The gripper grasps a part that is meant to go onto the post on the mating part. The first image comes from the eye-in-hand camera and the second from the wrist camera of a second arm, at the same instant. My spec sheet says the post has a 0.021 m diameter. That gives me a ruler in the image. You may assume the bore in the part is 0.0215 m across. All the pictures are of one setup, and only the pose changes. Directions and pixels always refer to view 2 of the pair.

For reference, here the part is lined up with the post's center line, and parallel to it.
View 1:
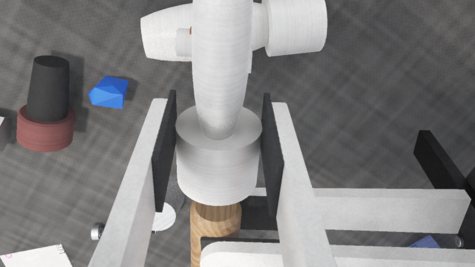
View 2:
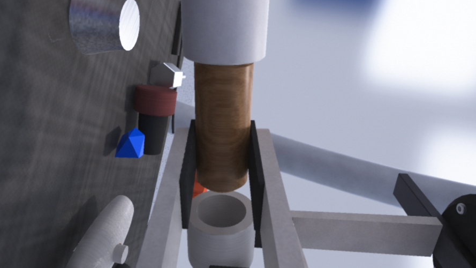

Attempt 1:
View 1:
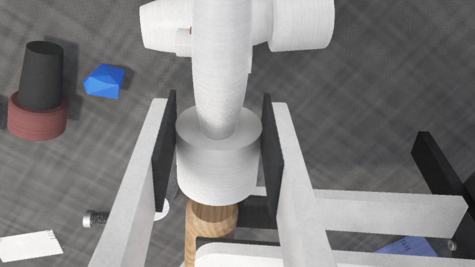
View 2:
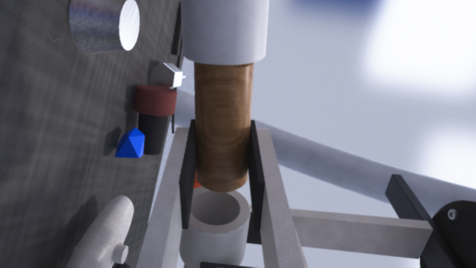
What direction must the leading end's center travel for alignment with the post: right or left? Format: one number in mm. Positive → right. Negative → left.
2.7

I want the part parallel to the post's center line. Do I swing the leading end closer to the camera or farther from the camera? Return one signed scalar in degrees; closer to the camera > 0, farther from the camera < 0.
-3

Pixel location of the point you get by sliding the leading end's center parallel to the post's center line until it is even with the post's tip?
(215, 181)

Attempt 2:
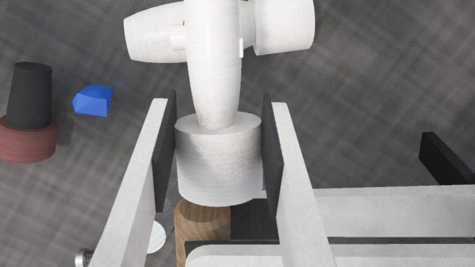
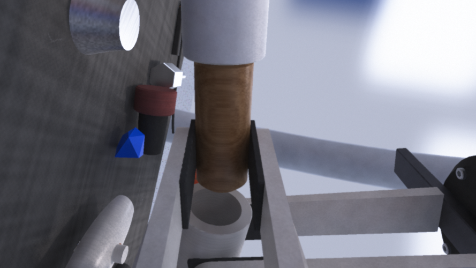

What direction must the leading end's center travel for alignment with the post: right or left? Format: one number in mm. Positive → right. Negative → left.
2.4

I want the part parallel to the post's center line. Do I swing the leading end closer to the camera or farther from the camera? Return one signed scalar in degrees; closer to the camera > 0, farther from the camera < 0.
-3

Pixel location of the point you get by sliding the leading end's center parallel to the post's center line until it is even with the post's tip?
(215, 189)

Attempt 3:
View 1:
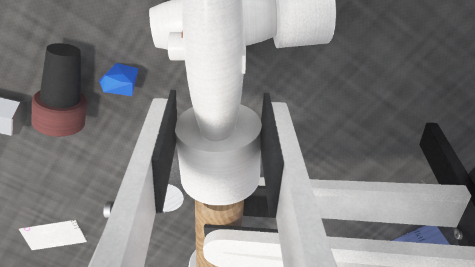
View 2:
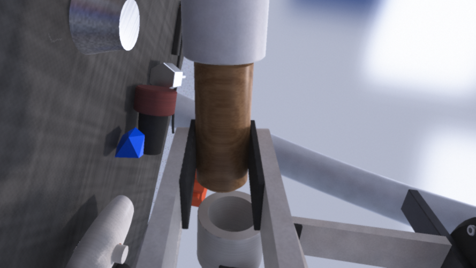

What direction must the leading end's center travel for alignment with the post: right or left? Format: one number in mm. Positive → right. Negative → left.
-4.9

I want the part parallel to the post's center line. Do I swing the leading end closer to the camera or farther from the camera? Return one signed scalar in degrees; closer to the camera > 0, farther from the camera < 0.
-4

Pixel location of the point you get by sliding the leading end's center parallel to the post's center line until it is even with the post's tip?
(233, 181)
